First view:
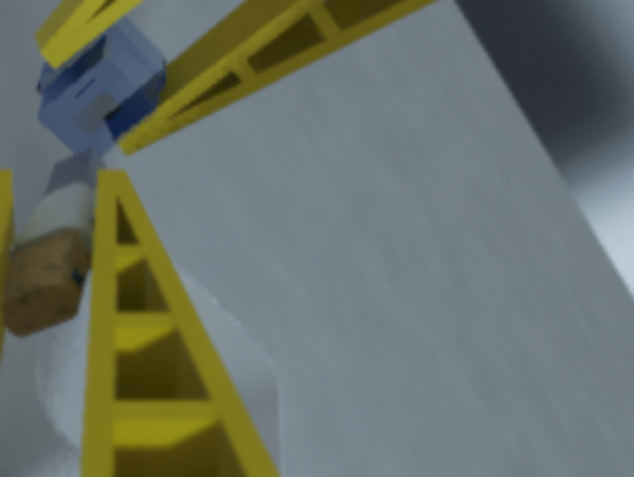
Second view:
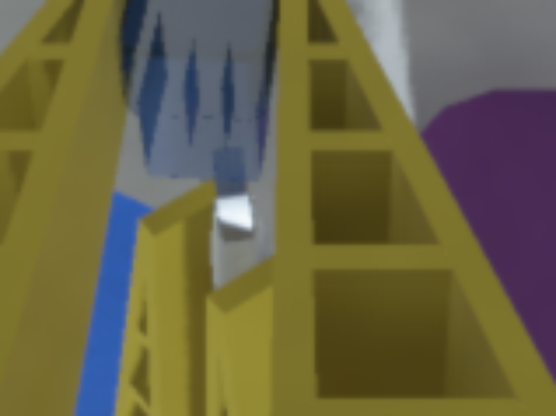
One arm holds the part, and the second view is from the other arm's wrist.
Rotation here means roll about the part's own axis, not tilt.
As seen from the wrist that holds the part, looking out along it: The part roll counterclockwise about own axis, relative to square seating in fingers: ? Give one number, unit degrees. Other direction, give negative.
31
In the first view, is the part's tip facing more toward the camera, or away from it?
Away
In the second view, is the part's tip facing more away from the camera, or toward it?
Toward
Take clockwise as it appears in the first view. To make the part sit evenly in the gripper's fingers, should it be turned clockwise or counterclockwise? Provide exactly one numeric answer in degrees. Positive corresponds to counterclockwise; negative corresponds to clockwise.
-31
